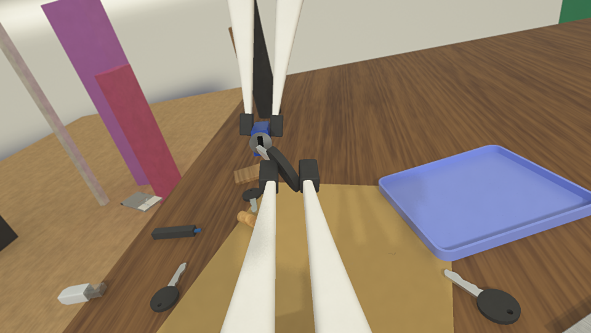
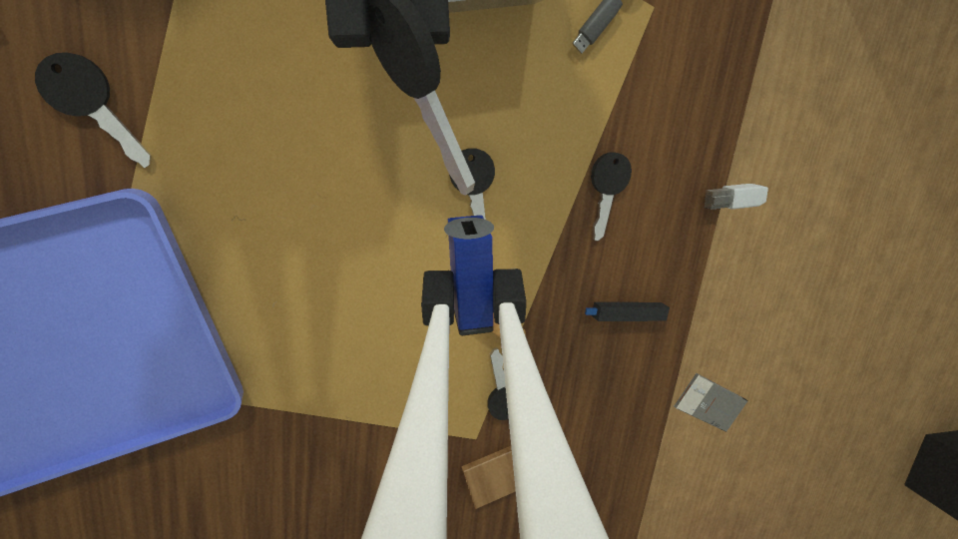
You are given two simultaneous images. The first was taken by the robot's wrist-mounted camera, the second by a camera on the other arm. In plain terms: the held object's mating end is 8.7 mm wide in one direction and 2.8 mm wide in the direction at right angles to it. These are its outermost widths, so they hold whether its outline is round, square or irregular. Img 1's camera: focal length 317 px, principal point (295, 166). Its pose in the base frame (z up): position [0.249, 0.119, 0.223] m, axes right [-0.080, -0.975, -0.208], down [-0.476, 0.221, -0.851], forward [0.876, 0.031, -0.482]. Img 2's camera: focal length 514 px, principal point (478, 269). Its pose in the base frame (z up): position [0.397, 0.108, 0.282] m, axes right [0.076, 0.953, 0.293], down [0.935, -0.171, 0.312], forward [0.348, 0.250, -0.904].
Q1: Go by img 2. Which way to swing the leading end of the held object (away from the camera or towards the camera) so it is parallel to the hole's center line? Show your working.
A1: If it were straight, the held object would be seen about 69° from end-on
It's seen about 67° from end-on
Its tail end leans 69 - 67 = 2° towards the camera, so its leading end points away from the camera
=> towards
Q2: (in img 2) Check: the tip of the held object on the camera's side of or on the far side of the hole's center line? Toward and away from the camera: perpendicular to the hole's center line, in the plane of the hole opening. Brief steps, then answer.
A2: Img 2: leading end at (467, 191), hole at (469, 227)
Img 1: leading end at (259, 150), hole at (260, 143)
Let g be the gap along the axis, d the offset away from img 2's camera, and s the offset to the right in img 2
s ≈ -0.2 mm
In img 2 it looks 10.2 mm out along the axis: 0.91 g + 0.43 d = 10.2
In img 1 it looks 4.5 mm out along the axis: 0.26 g + 0.94 d + 0.2 s = 4.5
Solving: g = 10.3 mm, d = 2.0 mm
=> far side
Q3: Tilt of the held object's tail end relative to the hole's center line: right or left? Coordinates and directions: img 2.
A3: left
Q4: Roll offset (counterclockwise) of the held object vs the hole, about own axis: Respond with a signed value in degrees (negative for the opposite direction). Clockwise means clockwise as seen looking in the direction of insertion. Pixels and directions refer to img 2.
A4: +25
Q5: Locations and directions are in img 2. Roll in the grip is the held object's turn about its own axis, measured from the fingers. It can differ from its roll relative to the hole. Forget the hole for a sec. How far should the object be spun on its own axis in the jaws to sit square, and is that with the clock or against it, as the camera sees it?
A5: 30 degrees with the clock
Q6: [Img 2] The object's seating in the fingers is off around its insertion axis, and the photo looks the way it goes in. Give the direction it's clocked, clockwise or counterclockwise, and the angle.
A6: counterclockwise, 30°
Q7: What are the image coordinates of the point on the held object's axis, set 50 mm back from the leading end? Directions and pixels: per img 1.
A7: (290, 174)
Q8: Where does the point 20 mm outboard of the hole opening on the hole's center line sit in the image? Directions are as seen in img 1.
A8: (258, 151)
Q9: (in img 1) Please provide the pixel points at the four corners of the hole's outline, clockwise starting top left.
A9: (257, 136), (262, 135), (264, 150), (258, 150)
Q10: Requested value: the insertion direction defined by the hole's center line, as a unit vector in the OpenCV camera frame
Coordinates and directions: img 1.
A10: [-0.04, -0.32, 0.95]
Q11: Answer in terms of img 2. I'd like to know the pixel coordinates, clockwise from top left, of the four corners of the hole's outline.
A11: (460, 221), (472, 220), (477, 234), (465, 235)
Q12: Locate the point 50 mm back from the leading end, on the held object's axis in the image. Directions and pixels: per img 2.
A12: (385, 11)
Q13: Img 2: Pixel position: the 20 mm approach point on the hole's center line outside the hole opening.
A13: (466, 161)
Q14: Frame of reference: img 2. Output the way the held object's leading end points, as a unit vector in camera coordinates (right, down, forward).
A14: [0.37, 0.77, 0.51]
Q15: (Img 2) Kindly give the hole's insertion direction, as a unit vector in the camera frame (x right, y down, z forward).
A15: [0.02, 0.87, 0.50]
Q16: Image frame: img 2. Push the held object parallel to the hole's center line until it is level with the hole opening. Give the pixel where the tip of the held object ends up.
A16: (468, 225)
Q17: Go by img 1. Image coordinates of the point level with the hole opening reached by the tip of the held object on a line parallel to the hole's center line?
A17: (260, 146)
